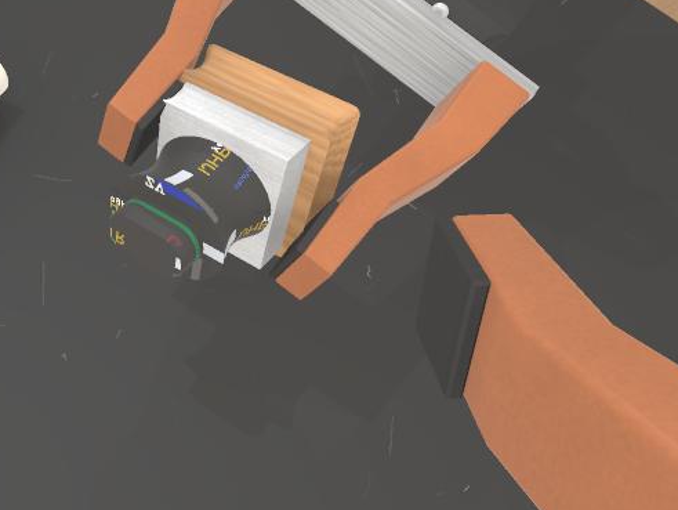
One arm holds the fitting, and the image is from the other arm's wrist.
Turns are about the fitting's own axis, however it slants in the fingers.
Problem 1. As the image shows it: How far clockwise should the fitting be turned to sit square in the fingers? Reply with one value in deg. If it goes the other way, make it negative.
20
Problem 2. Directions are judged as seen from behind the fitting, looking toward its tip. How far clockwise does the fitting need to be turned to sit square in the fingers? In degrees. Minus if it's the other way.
-20
